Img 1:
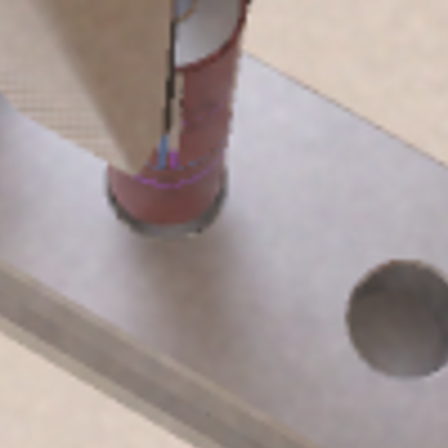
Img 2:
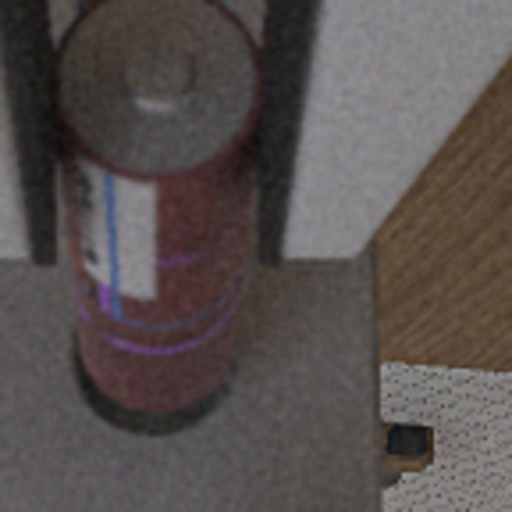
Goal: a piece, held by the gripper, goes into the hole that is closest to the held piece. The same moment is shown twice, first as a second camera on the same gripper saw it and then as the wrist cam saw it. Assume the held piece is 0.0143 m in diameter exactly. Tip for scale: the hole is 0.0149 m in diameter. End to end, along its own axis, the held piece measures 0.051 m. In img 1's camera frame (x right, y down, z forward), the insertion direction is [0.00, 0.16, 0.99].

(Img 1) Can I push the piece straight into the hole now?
Yes. It's lined up and straight, so slide it straight in.
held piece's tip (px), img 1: x=165, y=172
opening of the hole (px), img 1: x=166, y=181
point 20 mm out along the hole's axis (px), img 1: x=167, y=127
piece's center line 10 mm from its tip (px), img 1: x=166, y=145
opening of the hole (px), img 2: x=153, y=353
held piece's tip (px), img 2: x=157, y=337
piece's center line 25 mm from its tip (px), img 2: x=157, y=229
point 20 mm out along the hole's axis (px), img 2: x=155, y=273
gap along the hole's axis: 4.3 mm
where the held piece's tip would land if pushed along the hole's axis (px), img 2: x=156, y=353
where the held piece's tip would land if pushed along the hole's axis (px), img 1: x=165, y=182
